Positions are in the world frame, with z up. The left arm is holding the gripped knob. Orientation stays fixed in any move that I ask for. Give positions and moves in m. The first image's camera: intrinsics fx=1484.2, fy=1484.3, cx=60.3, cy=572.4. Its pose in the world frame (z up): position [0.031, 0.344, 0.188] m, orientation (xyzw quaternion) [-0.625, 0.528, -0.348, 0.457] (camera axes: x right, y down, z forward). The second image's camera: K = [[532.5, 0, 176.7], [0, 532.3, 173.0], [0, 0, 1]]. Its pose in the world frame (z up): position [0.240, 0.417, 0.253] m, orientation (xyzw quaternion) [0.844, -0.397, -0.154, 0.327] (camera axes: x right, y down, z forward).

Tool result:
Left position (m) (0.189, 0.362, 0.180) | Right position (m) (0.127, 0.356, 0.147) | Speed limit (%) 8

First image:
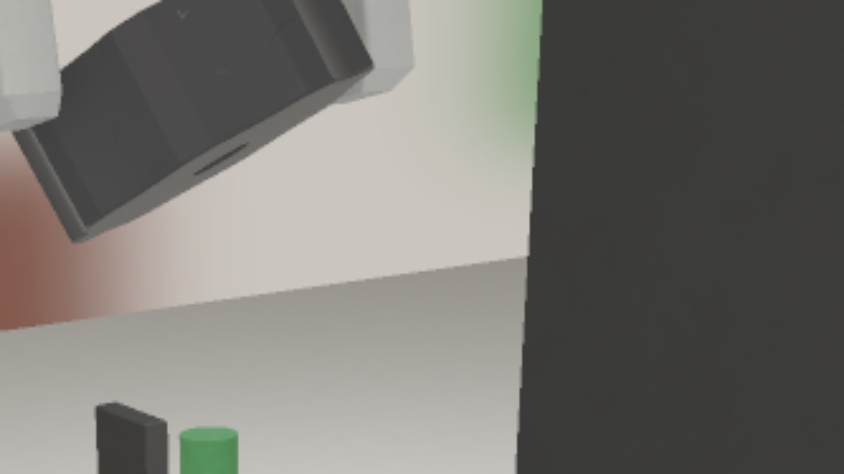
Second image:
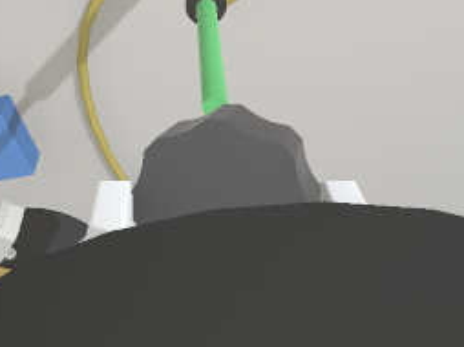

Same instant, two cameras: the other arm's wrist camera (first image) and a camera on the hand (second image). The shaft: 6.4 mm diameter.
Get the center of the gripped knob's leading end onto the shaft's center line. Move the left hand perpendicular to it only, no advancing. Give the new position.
(0.188, 0.364, 0.180)
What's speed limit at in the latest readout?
8%
